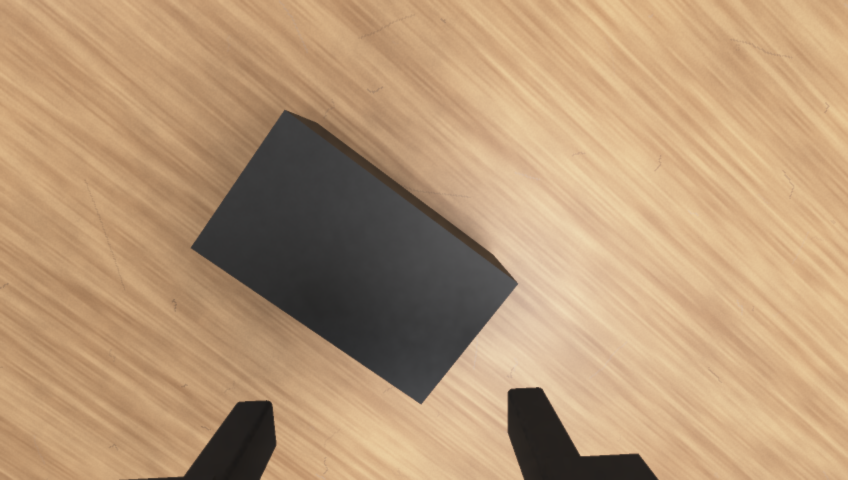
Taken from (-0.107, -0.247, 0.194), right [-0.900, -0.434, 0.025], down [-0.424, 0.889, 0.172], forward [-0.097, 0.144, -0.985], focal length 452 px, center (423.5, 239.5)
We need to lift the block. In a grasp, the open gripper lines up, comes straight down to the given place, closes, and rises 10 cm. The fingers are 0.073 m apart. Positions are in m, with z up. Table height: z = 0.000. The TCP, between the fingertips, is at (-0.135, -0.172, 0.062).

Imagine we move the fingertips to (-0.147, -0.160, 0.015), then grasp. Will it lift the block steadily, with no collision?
No.
